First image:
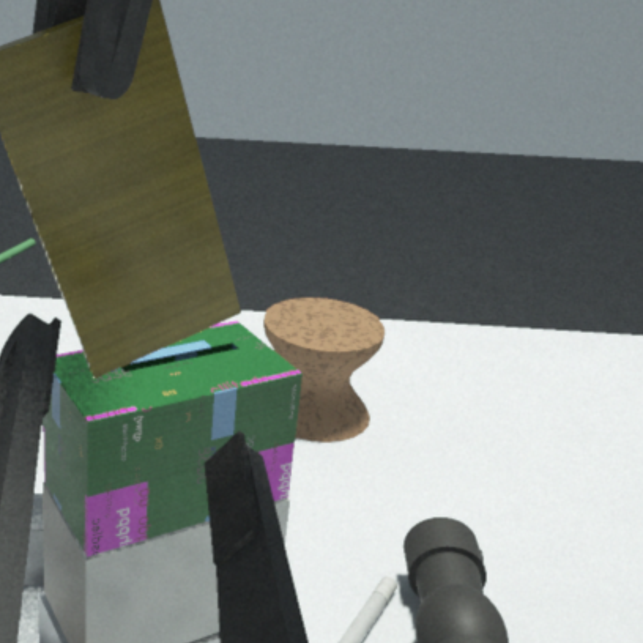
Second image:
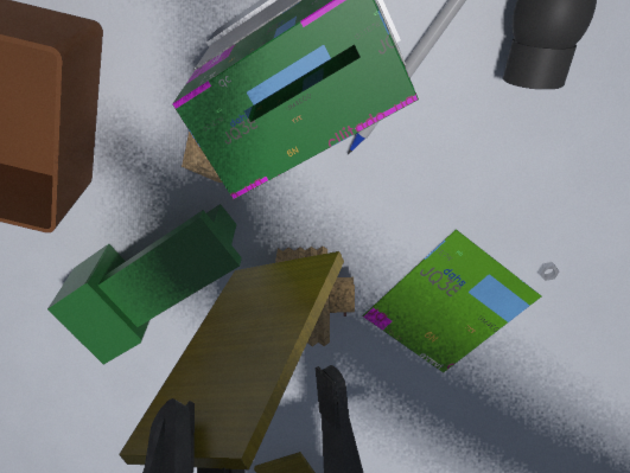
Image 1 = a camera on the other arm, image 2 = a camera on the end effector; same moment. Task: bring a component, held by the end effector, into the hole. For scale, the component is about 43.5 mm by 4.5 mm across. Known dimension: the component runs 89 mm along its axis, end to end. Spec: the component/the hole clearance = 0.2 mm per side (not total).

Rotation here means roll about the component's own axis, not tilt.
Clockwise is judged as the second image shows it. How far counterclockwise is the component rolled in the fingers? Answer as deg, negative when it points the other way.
-22

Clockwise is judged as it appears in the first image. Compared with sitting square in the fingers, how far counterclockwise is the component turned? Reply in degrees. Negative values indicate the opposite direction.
-22

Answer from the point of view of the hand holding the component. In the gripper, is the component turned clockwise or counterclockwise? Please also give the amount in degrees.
22° clockwise
